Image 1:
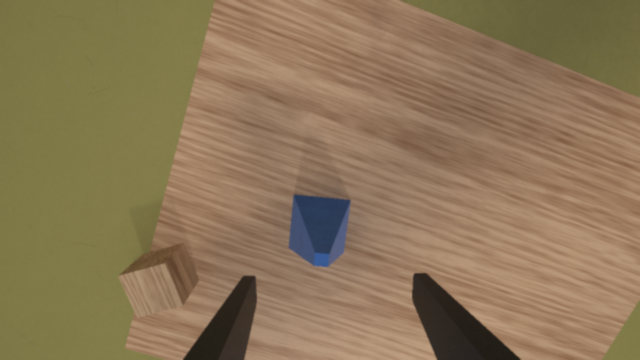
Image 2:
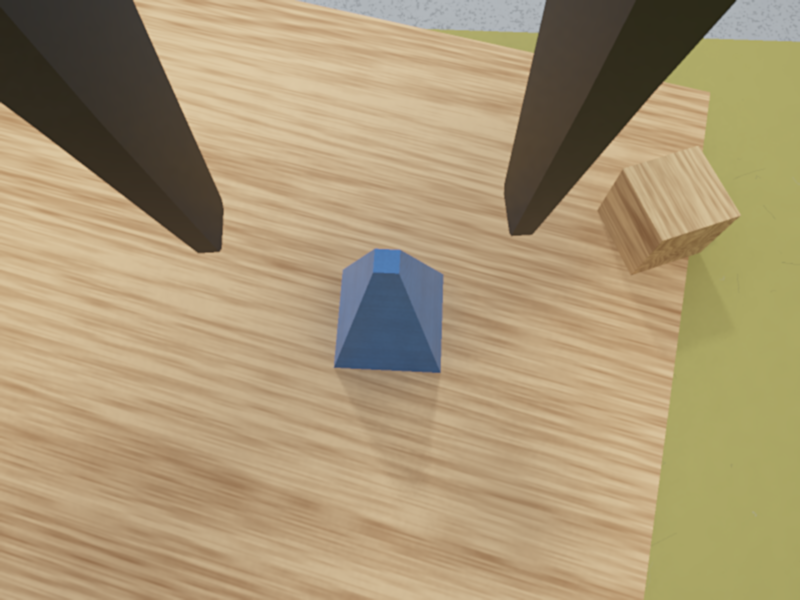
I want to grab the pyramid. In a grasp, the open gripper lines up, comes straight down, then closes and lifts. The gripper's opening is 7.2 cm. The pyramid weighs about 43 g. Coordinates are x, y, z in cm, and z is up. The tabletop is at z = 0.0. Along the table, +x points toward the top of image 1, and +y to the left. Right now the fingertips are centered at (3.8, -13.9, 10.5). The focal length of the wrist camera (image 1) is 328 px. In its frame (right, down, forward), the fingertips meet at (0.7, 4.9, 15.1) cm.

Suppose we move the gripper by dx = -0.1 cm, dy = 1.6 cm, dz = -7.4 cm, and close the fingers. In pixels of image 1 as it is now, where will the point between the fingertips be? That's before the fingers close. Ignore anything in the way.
(303, 229)

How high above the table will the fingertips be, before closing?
3.1 cm

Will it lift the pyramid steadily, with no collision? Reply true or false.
true

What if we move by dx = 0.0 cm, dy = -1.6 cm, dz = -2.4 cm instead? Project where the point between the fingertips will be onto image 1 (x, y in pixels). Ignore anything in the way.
(361, 261)

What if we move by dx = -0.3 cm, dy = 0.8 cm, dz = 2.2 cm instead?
(319, 323)

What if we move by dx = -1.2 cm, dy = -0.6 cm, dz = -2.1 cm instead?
(342, 285)

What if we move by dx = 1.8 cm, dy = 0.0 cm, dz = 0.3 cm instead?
(335, 253)

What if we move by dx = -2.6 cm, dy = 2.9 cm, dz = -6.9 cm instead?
(285, 267)

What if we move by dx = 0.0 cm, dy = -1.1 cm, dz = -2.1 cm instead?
(353, 265)

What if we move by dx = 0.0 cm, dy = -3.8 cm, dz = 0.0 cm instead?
(416, 285)
